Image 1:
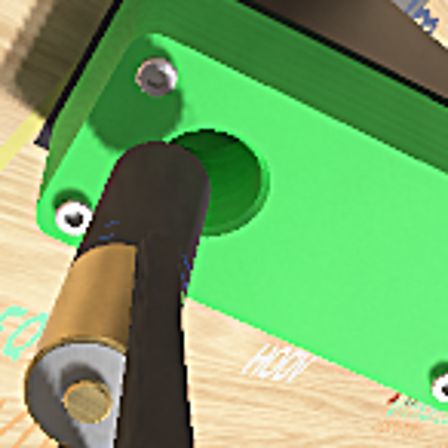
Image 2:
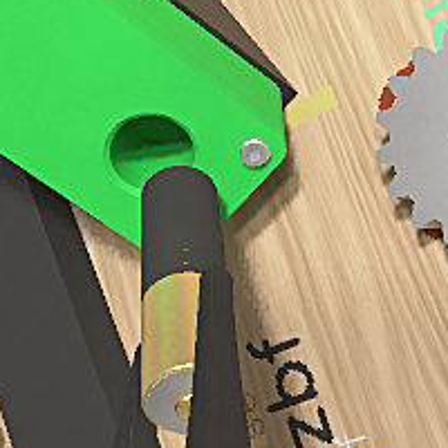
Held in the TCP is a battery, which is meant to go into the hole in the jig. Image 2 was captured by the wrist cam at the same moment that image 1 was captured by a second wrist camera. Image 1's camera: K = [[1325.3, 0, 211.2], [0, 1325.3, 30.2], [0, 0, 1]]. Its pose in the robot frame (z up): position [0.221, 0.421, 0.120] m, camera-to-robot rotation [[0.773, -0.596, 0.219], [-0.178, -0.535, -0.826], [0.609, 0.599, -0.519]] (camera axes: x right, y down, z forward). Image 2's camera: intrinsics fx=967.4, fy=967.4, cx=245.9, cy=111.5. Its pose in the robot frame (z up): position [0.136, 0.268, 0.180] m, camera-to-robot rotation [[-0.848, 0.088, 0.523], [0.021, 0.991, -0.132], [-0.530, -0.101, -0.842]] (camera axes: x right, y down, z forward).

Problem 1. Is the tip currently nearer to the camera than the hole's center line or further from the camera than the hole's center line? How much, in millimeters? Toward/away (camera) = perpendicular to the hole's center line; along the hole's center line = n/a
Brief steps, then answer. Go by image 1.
Image 1: tip at (160, 187), hole at (205, 182)
Image 2: tip at (179, 195), hole at (151, 156)
Let g be the gap along the axis, d the offset away from image 1's camera, and s the offset to the right in image 1
s ≈ -6.5 mm
In image 1 it looks 0.7 mm out along the axis: 0.51 g + 0.86 d + 0.03 s = 0.7
In image 2 it looks 6.2 mm out along the axis: 0.46 g - 0.89 d - 0.02 s = 6.2
Solving: g = 7.1 mm, d = -3.2 mm
Answer: Nearer, 3.2 mm
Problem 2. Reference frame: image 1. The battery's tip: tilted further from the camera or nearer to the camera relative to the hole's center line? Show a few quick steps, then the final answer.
Tip at (160, 187)
50 mm back along its center line: (89, 397)
If it were straight, that would be at (144, 438)
The difference has a component of 35.5 px nearer to the camera
At about 7.63 px/mm, that's 35.5 / 7.63 = 4.7 mm
Its tail end leans asin(4.7 / 50) = 5° that way, so its tip points further from the camera
Answer: Further
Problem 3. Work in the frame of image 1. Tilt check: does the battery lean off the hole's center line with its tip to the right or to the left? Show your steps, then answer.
Tip at (160, 187)
50 mm back along its center line: (89, 397)
If it were straight, that would be at (144, 438)
The difference has a component of 55.8 px to the left
At about 9.68 px/mm, that's 55.8 / 9.68 = 5.8 mm
Its tail end leans asin(5.8 / 50) = 7° that way, so its tip points to the right
Answer: Right
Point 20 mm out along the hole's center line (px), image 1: (205, 261)
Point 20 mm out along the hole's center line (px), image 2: (141, 209)
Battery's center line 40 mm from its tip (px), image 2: (188, 351)
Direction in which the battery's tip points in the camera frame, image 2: [-0.10, -0.51, 0.85]
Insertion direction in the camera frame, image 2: [0.00, -0.41, 0.91]
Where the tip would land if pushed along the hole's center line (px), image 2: (181, 178)
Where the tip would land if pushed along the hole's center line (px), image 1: (161, 161)
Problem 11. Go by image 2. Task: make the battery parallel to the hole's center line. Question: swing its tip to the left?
No
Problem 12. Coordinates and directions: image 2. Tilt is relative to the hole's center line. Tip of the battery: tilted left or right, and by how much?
Left by 6°
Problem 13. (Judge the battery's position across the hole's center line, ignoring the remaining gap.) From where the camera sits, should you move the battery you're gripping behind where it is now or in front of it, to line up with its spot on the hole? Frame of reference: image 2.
In front
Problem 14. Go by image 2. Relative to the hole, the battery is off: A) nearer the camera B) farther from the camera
B
